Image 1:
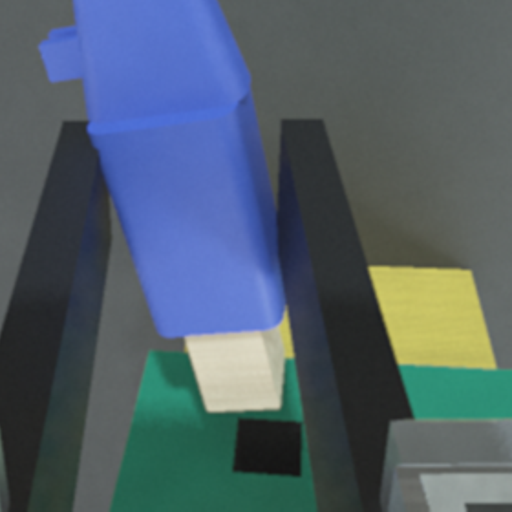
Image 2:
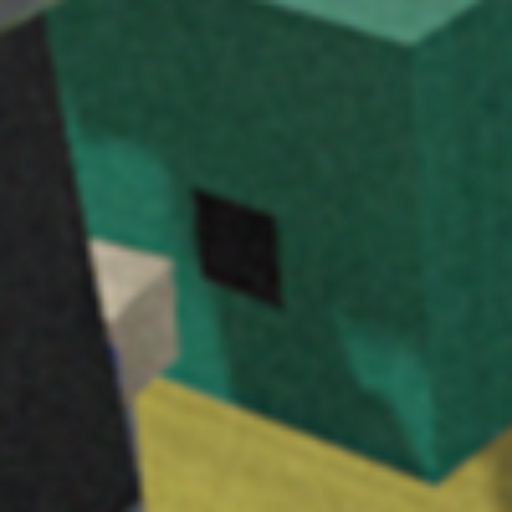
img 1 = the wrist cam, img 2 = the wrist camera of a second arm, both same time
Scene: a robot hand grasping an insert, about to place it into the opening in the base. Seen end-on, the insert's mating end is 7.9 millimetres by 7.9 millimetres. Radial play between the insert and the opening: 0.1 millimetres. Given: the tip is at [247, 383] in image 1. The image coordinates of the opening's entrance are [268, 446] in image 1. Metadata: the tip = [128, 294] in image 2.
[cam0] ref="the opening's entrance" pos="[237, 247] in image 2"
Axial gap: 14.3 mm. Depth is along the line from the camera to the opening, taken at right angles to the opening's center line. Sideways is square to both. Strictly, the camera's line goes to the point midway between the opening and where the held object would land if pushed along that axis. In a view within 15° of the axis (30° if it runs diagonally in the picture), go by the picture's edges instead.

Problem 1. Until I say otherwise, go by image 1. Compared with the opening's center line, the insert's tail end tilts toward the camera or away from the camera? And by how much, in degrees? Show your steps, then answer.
If it were straight, the insert would be seen about 44° from end-on
It's seen about 46° from end-on
Its tail end leans 46 - 44 = 2° away from the camera, so its tip points toward the camera
Final answer: 2° away

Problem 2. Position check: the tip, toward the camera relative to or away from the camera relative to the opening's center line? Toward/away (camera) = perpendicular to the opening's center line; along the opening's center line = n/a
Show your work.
Image 1: tip at [247, 383], opening at [268, 446]
Image 2: tip at [128, 294], opening at [237, 247]
Let g be the gap along the axis, d the offset away from image 1's camera, and s the offset to the right in image 1
s ≈ -2.2 mm
In image 1 it looks 6.3 mm out along the axis: 0.65 g + 0.76 d + 0.01 s = 6.3
In image 2 it looks -1.8 mm across the axis (down is positive): 0.79 d - 0.61 s = -1.8
Solving: g = 14.4 mm, d = -4.0 mm
Final answer: Toward

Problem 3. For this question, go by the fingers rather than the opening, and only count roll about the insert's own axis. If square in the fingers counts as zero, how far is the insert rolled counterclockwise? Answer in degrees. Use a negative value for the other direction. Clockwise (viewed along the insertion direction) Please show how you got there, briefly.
Across its tip, its midline runs from [213, 385] to [283, 381]
Square in the fingers, that would run from [212, 389] to [283, 376]
So it's rolled about 10° clockwise
Final answer: -10

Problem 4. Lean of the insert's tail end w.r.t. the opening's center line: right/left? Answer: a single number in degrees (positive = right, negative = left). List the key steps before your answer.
Tip at [247, 383]
30 mm back along its center line: [183, 151]
If it were straight, that would be at [239, 147]
The difference has a component of 56.3 px left
At about 10.44 px/mm, that's 56.3 / 10.44 = 5.4 mm
Its tail end leans asin(5.4 / 30) = 10° that way, so its tip points right
Final answer: -10

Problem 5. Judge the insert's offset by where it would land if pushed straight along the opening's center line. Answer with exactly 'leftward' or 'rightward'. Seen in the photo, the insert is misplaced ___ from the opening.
leftward

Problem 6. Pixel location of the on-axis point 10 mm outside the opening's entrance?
[267, 385]

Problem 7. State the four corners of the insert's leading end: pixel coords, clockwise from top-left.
[218, 358], [285, 354], [280, 409], [208, 413]

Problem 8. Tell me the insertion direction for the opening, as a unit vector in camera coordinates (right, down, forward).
[0.05, 0.90, 0.43]

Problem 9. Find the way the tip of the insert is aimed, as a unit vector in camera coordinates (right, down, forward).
[0.23, 0.89, 0.40]

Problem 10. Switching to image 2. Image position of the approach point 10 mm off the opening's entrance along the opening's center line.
[151, 307]

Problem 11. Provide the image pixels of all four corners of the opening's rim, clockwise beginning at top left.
[191, 185], [276, 215], [283, 310], [199, 278]

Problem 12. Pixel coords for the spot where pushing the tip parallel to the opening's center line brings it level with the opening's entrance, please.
[253, 207]

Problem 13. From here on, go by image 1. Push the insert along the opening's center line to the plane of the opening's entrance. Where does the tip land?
[250, 473]
